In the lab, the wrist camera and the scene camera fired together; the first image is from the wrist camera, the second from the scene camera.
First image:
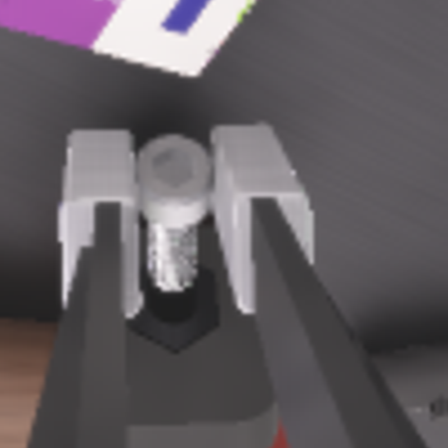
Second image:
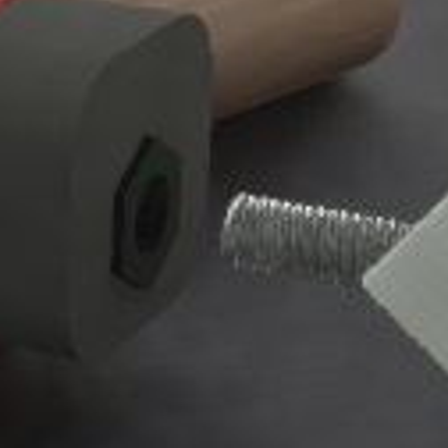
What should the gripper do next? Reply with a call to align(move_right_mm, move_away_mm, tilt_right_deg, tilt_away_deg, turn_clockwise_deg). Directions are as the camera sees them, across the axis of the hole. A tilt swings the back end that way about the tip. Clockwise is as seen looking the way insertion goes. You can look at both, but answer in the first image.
align(0.2, 0.0, 0, 0, 0)
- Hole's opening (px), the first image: (172, 297)
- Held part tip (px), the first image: (172, 269)
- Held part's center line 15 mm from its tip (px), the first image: (173, 220)
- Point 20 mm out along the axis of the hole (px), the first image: (174, 235)
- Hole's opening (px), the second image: (152, 214)
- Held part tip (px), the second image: (234, 229)
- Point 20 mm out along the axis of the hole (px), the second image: (328, 246)
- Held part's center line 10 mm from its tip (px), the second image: (323, 245)
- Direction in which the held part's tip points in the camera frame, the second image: [-0.87, -0.18, 0.46]
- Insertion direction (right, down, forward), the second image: [-0.87, -0.17, 0.46]
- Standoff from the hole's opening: 9.4 mm
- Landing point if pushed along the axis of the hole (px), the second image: (153, 214)
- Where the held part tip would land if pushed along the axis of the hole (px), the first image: (171, 297)
